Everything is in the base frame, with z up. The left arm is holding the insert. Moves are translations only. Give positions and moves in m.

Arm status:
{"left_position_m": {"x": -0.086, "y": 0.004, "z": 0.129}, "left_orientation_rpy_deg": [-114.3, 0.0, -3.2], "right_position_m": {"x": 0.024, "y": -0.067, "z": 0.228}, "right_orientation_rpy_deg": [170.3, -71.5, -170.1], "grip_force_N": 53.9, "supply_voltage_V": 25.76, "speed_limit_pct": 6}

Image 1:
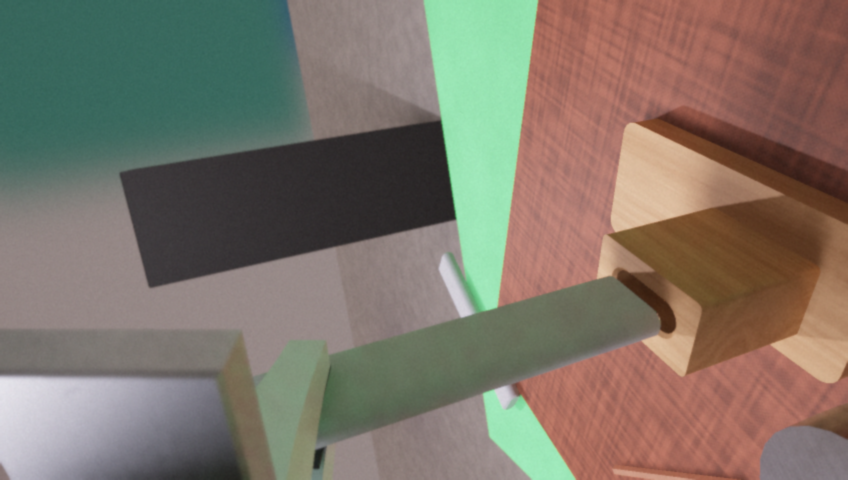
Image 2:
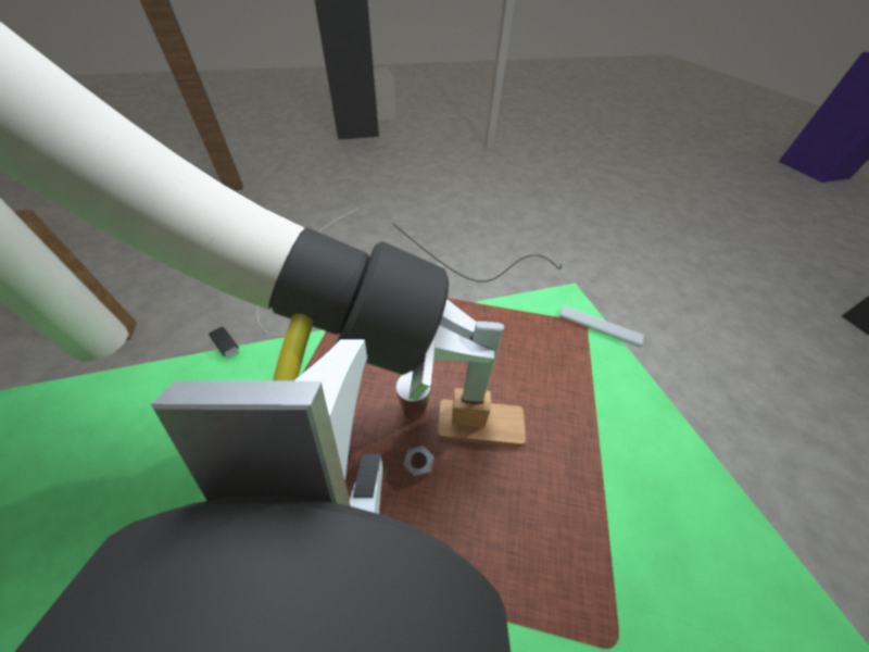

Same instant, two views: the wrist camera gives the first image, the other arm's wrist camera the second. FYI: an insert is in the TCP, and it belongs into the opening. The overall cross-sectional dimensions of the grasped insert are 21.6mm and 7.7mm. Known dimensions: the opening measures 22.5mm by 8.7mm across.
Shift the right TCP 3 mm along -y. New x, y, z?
{"x": 0.024, "y": -0.070, "z": 0.228}
